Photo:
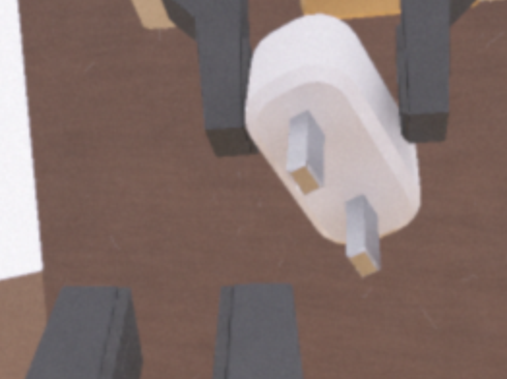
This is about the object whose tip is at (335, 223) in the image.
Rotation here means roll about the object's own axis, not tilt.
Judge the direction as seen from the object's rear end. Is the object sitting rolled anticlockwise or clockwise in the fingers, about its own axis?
Clockwise

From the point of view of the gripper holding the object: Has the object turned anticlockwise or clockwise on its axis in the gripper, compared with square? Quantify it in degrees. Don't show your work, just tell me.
25° clockwise

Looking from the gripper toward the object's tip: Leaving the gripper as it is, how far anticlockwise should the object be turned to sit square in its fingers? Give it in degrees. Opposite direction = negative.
+25
